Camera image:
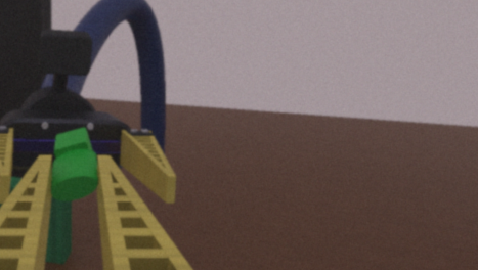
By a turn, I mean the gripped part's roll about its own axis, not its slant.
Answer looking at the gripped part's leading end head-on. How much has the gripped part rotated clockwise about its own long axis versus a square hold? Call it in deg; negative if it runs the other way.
16.5
